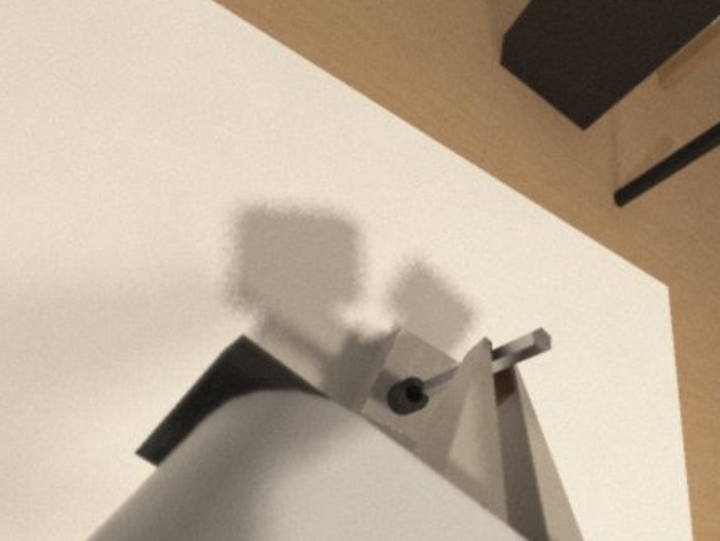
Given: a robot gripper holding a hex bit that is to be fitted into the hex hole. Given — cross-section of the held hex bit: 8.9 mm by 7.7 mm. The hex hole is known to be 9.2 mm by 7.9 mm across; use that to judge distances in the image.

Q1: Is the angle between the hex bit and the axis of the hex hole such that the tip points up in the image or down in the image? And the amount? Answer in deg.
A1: Up, 0.1°

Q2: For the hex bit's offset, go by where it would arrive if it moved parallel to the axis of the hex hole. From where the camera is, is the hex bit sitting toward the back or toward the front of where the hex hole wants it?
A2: back

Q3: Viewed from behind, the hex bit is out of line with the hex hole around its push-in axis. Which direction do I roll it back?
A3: Counterclockwise

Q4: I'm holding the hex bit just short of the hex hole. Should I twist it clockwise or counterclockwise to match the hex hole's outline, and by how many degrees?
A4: Counterclockwise, 9.7 degrees.

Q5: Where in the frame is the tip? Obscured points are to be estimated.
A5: (430, 388)

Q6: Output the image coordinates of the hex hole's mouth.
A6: (414, 393)

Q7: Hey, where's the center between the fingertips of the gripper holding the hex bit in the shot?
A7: (492, 357)

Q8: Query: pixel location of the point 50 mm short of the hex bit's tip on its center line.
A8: (498, 358)

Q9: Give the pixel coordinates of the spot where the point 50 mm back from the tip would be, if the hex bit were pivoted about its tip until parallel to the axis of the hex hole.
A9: (498, 358)

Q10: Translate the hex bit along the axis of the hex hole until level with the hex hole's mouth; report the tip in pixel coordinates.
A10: (420, 392)
